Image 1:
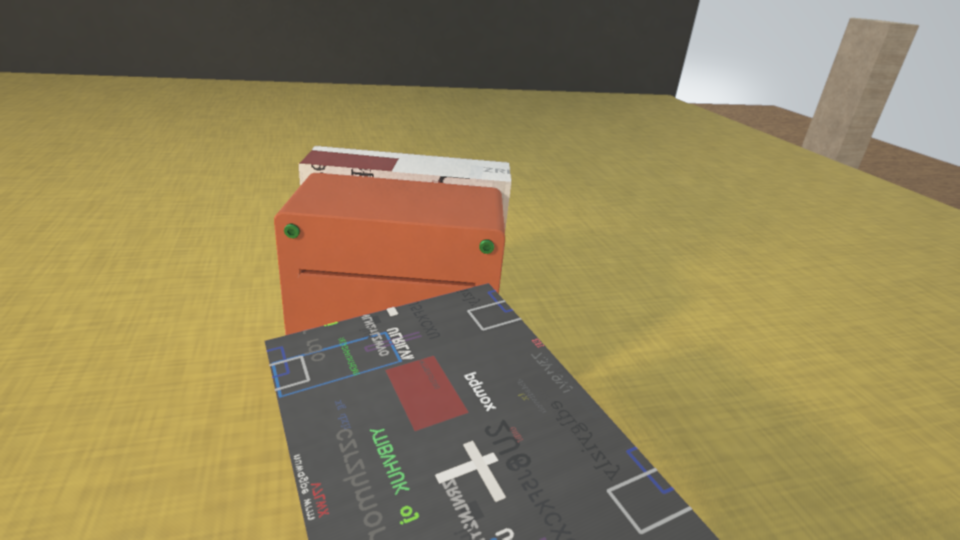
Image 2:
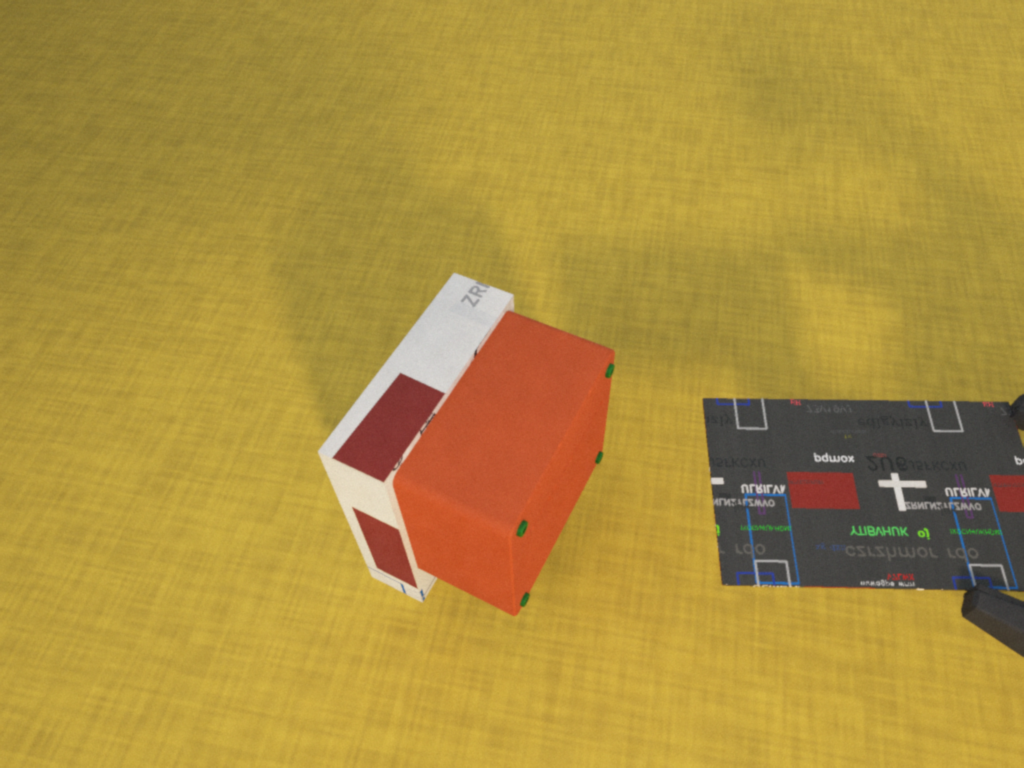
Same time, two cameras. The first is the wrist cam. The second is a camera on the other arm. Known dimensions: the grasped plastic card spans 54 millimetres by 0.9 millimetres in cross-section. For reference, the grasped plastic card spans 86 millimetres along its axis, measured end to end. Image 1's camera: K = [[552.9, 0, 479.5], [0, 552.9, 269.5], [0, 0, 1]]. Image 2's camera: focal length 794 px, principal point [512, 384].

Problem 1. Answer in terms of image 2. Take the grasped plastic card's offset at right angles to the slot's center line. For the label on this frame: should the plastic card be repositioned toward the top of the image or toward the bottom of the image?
Bottom
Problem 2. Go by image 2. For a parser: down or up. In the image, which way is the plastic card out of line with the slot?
up
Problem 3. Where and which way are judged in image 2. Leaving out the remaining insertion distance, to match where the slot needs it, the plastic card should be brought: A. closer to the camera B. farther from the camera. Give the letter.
B
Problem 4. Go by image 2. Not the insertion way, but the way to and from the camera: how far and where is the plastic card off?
10.7 mm too close to the camera
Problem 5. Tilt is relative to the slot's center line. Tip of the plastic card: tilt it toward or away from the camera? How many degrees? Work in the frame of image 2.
Away, 13.5°
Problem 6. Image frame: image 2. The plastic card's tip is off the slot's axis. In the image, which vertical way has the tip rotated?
Down
